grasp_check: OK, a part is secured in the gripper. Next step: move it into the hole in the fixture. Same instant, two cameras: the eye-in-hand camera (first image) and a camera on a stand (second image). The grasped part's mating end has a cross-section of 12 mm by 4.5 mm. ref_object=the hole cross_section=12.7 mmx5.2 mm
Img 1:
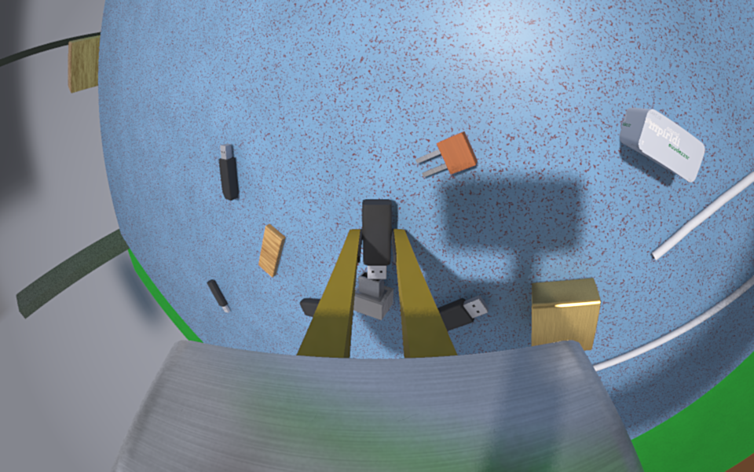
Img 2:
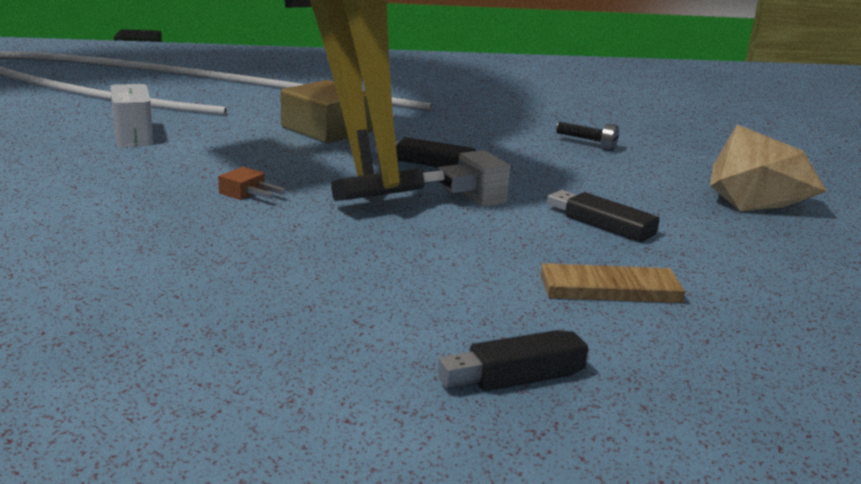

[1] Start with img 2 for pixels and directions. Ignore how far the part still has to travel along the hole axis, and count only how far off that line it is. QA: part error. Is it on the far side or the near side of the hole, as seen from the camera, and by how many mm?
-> Far side, 4 mm
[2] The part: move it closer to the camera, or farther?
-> Closer
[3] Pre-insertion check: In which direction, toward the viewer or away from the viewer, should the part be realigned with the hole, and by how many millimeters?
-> Toward the viewer, 4 mm
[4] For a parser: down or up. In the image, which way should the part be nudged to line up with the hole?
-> down
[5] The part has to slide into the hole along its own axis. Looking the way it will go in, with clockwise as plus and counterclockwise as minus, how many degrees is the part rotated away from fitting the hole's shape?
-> -26°
